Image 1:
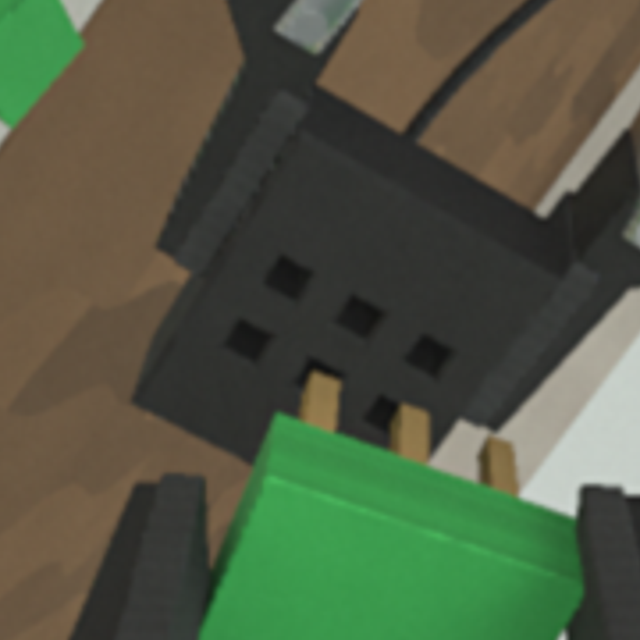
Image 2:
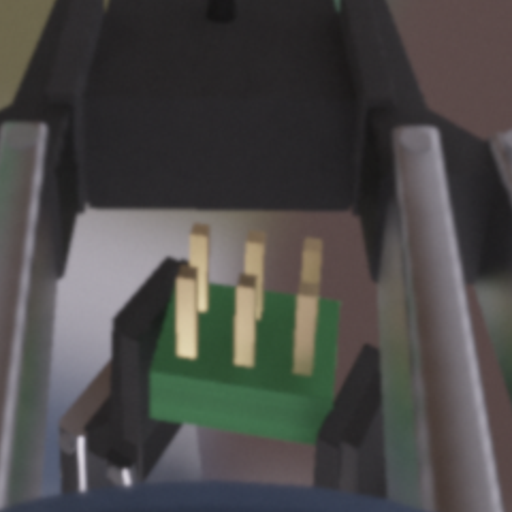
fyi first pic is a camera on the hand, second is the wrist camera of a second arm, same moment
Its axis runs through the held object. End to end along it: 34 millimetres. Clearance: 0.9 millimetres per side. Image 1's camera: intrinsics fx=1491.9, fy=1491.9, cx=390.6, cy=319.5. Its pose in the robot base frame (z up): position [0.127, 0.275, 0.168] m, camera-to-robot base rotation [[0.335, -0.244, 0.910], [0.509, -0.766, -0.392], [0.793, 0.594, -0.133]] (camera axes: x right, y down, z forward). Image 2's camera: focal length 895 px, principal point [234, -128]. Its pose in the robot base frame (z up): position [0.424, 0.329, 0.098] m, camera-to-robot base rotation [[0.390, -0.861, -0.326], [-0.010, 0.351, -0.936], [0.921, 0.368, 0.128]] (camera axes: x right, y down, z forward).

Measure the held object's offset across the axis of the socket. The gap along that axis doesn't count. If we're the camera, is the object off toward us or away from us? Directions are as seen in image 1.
toward us
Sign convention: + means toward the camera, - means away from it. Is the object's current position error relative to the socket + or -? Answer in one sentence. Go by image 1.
The error is +.
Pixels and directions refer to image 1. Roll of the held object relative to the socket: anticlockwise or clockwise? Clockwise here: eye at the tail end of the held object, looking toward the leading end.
anticlockwise
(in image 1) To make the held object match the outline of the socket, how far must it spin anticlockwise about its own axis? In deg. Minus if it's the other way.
-9.7
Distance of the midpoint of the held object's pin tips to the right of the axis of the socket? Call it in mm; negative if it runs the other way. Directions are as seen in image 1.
8.3
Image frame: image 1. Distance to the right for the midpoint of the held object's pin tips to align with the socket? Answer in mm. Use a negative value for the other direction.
-8.3
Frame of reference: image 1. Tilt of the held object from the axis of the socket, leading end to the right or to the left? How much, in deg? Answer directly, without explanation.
0.0°
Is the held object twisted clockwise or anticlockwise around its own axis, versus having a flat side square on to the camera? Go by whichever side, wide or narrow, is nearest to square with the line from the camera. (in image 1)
clockwise
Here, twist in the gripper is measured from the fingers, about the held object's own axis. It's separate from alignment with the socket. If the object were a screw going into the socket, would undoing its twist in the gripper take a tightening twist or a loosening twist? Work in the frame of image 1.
It would take a loosening twist of 20.6 degrees.
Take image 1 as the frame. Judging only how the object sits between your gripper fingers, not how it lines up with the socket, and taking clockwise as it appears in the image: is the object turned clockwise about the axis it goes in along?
Yes
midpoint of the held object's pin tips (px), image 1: [391, 456]
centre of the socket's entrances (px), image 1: [337, 350]
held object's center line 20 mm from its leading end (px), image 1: [389, 546]
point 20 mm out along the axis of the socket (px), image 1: [330, 419]
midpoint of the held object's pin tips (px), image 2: [251, 258]
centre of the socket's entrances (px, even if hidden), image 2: [219, 120]
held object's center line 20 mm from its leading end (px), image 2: [249, 332]
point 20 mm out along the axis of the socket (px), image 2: [218, 202]
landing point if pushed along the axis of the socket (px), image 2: [255, 135]
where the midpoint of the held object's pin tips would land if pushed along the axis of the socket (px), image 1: [394, 348]
